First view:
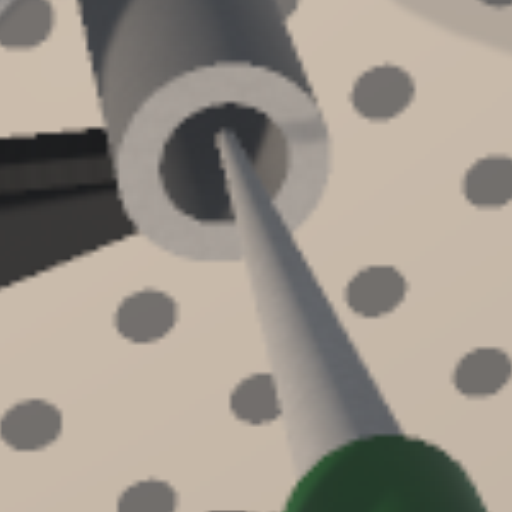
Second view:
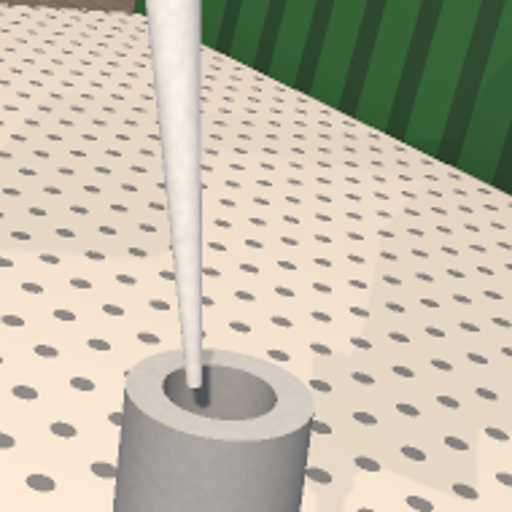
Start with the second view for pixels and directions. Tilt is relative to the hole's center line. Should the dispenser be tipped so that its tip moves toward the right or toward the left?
Its tip should move toward the left.

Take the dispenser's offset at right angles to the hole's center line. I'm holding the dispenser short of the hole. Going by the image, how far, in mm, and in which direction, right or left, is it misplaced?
1.9 mm, left

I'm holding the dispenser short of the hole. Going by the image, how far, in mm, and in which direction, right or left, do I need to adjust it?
1.9 mm, right
